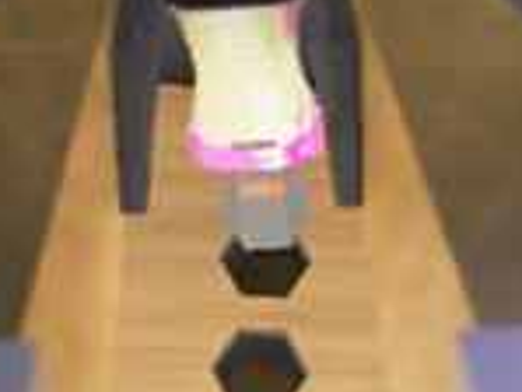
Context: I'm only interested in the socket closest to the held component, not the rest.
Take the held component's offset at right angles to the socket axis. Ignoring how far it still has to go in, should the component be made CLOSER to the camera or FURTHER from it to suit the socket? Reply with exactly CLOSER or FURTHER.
FURTHER
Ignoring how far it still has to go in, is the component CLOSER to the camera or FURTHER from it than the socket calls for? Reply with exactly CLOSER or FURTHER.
CLOSER
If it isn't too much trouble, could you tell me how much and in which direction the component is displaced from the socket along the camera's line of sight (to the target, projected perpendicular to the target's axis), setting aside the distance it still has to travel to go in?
1.9 mm toward the camera
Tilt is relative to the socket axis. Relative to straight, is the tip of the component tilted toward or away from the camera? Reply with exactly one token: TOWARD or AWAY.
TOWARD
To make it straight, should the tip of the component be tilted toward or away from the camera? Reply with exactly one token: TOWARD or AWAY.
AWAY
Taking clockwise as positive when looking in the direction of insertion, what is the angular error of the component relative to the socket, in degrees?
-5°
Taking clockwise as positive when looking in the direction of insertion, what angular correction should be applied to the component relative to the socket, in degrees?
5°
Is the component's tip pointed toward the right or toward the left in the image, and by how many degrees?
Toward the right, 3°
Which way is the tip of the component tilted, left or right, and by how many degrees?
Right, 3 degrees
